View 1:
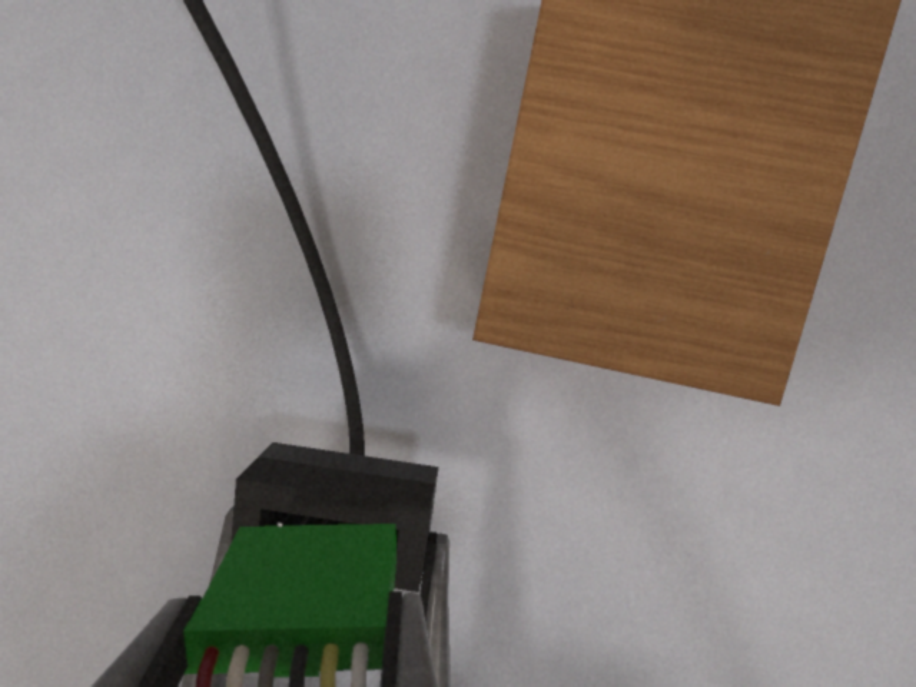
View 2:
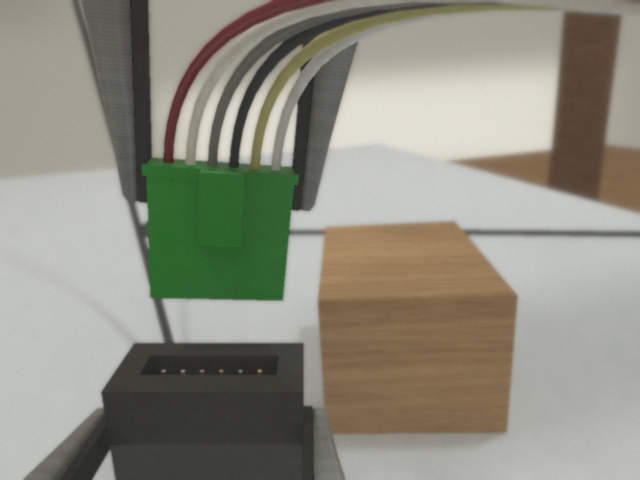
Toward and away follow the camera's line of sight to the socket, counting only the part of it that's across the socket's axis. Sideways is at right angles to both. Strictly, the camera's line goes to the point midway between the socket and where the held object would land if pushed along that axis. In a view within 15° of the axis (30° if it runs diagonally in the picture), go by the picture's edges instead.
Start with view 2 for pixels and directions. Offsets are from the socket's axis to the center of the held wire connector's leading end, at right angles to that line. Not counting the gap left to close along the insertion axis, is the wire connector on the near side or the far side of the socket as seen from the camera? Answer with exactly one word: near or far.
far

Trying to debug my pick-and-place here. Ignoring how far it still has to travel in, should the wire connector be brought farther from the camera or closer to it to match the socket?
Closer

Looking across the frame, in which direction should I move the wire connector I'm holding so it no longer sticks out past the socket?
To the left.

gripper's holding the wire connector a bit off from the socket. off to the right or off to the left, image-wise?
to the right

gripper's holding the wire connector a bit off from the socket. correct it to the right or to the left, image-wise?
to the left

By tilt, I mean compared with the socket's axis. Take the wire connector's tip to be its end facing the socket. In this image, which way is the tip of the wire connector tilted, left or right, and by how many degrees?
Left, 5 degrees

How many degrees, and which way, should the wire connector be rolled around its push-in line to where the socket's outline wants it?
8° clockwise.

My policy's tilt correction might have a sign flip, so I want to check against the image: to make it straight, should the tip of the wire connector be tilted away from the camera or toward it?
The tip should be tilted toward the camera.

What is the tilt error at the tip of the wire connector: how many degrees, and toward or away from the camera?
5° away from the camera

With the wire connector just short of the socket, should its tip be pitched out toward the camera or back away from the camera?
Out toward the camera
